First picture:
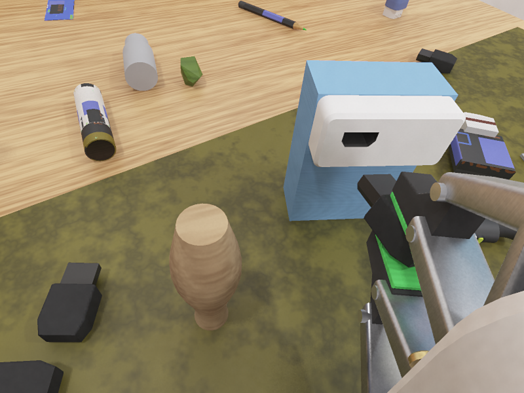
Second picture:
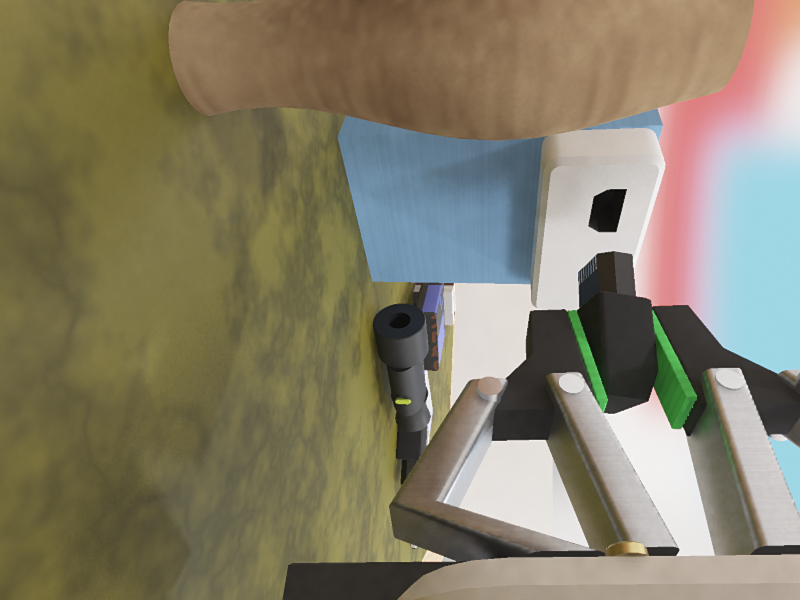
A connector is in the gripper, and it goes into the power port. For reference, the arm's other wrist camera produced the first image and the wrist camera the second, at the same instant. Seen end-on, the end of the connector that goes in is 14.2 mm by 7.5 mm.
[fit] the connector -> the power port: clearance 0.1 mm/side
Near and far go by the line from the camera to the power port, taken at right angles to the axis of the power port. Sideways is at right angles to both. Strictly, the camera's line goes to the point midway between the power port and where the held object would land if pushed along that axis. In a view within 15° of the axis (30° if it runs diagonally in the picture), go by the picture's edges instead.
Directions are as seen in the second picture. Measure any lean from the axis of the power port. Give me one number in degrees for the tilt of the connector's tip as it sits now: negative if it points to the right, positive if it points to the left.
-5°
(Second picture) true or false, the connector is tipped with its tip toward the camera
true
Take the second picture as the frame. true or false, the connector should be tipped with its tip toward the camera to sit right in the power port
false
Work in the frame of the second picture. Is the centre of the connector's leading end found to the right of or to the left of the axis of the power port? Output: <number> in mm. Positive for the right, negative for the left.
-3.0
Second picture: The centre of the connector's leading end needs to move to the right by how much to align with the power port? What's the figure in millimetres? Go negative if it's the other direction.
3.0
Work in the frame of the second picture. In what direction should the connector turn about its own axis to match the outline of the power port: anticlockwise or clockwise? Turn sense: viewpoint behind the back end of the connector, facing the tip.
Anticlockwise
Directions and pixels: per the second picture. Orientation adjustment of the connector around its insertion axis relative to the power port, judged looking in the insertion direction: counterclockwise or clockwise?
counterclockwise
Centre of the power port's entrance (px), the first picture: (359, 139)
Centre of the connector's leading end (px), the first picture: (371, 181)
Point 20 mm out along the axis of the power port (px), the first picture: (374, 175)
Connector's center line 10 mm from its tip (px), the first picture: (387, 200)
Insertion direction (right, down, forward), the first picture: [-0.10, -0.76, 0.64]
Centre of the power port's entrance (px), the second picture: (606, 211)
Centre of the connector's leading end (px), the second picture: (601, 264)
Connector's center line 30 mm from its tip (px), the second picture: (609, 386)
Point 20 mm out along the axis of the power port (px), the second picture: (615, 265)
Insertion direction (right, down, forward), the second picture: [0.14, -0.75, 0.64]
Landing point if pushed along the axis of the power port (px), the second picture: (593, 211)
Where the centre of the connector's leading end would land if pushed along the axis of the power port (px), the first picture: (357, 145)
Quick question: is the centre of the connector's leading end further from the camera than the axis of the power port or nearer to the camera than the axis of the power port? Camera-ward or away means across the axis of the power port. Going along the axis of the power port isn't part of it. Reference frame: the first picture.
Further
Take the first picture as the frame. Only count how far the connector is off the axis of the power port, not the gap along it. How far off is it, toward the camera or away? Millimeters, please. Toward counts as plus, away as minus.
-2.7 mm
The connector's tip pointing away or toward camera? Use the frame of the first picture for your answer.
toward
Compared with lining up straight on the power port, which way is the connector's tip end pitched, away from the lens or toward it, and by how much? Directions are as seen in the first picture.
Toward the lens, 9°
